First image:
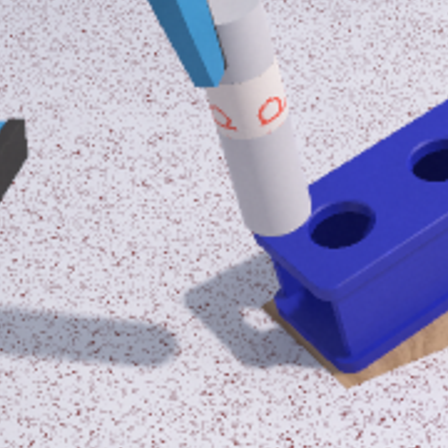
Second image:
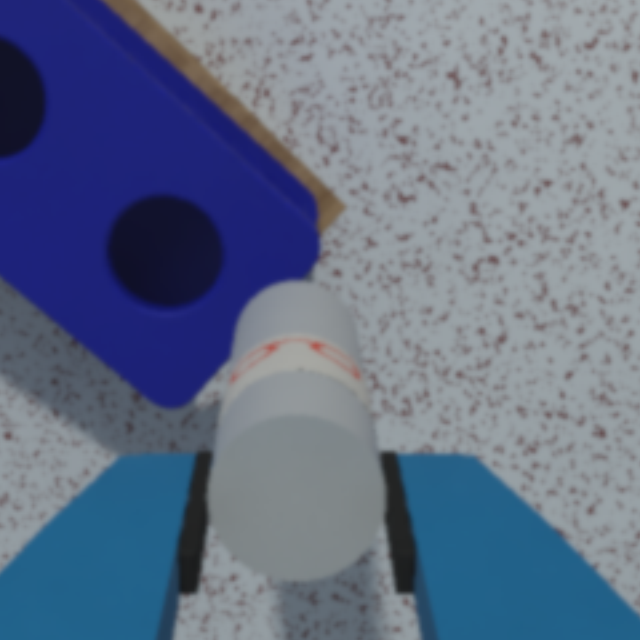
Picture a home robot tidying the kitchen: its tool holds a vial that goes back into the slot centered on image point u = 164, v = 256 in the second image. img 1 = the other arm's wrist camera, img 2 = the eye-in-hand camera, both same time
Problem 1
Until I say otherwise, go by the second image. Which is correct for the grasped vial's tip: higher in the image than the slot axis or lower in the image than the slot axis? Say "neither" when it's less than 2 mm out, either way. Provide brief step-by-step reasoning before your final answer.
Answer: Tip at [296, 340], slot at [164, 256]
Gap along the axis ≈ 21.1 mm
Pushed straight in, it lands at [296, 301]
Its miss has a component of 45.0 px toward the bottom of the picture
Scale that way ≈ 6.68 px/mm
Offset = 45.0 / 6.68 = 6.7 mm
So: lower
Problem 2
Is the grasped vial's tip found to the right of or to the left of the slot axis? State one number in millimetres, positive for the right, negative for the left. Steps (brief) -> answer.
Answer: Tip at [296, 340], slot at [164, 256]
Gap along the axis ≈ 21.1 mm
Pushed straight in, it lands at [296, 301]
Its miss has a component of 131.5 px to the right
Scale that way ≈ 6.75 px/mm
Offset = 131.5 / 6.75 = 19.5 mm
So: 19.5
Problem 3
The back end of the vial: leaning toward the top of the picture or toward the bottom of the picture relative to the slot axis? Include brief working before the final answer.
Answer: Tip at [296, 340]
50 mm back along its center line: [296, 464]
If it were straight, that would be at [296, 477]
The difference has a component of 13.0 px toward the top of the picture
At about 9.41 px/mm, that's 13.0 / 9.41 = 1.4 mm
Its back end leans asin(1.4 / 50) = 2° that way, so its tip points toward the bottom of the picture
So: up
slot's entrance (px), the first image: [340, 223]
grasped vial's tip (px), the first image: [277, 214]
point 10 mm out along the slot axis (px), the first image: [332, 193]
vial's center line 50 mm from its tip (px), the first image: [232, 41]
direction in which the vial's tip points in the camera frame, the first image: [0.16, 0.75, 0.64]
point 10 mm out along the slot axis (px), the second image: [157, 271]
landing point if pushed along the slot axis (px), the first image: [296, 277]
